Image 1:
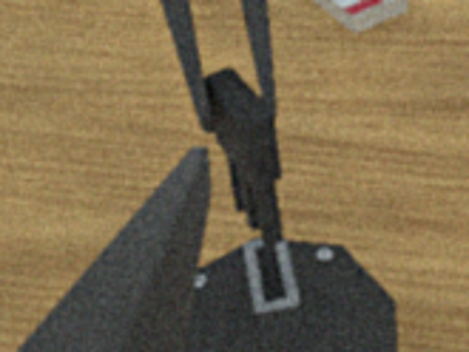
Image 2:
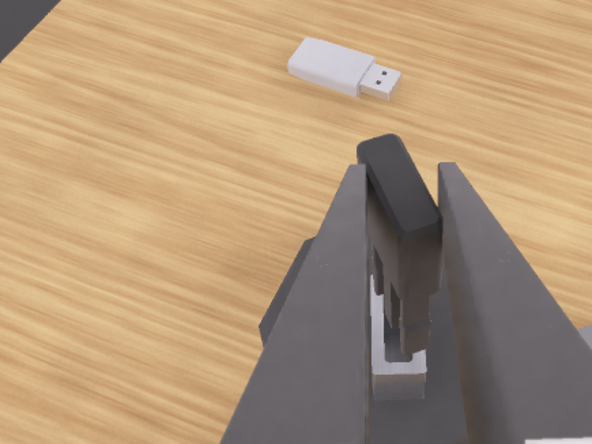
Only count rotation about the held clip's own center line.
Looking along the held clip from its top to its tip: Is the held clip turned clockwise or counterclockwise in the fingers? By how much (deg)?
19.5° counterclockwise

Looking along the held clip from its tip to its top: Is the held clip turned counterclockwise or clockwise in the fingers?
clockwise

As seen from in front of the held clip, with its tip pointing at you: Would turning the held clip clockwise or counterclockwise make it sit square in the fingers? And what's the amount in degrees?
19.5° counterclockwise

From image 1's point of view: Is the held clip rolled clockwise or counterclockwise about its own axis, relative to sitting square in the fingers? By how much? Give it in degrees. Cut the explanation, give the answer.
19.5° counterclockwise
